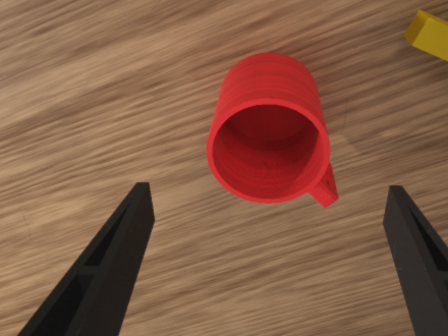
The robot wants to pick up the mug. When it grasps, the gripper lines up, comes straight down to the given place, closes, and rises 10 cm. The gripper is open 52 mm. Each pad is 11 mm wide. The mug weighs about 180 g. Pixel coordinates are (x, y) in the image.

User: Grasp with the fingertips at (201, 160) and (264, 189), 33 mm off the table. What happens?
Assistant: The fingers miss it, and close on air.
